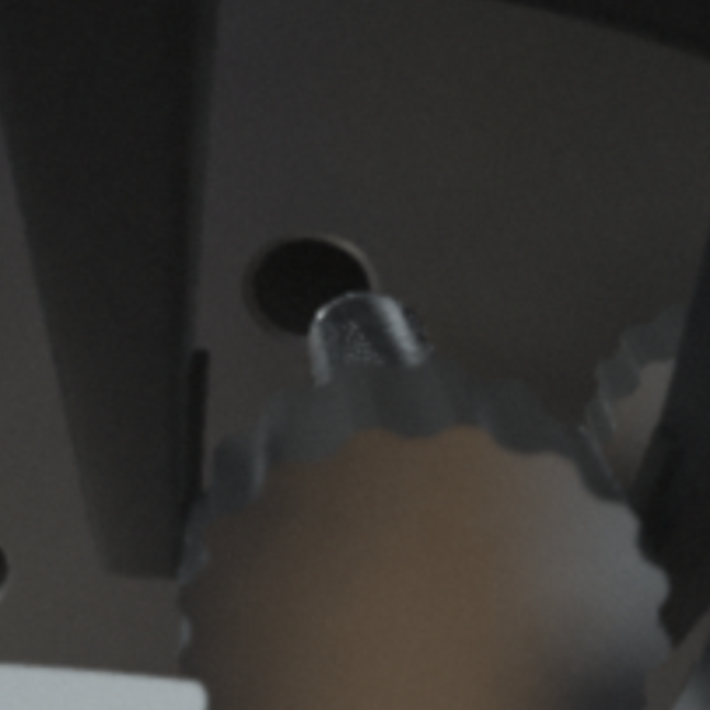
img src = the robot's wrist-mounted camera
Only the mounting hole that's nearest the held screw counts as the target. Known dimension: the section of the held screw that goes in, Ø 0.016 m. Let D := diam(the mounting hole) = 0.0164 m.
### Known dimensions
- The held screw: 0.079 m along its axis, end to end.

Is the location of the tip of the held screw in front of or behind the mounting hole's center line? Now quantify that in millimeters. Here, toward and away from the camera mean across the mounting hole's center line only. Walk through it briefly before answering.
Tip at (367, 340), mounting hole at (310, 290)
Gap along the axis ≈ 7.3 mm
Pushed straight in, it lands at (370, 326)
Its miss has a component of 19.8 px away from the viewer
Scale that way ≈ 6.06 px/mm
Offset = 19.8 / 6.06 = 3.3 mm
=> 3.3 mm behind

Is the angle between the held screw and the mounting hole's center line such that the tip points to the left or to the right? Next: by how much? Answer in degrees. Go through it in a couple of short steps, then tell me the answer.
Tip at (367, 340)
50 mm back along its center line: (398, 486)
If it were straight, that would be at (341, 477)
The difference has a component of 57.1 px to the right
At about 10.37 px/mm, that's 57.1 / 10.37 = 5.5 mm
Its rear end leans asin(5.5 / 50) = 6° that way, so its tip points to the left
=> 6 deg left

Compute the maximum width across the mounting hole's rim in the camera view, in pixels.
119

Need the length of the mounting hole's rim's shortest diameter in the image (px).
99

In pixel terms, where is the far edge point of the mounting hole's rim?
(296, 338)

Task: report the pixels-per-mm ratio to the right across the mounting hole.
7.3

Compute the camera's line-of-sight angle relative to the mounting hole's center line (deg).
15

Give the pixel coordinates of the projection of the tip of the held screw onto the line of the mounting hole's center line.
(305, 302)
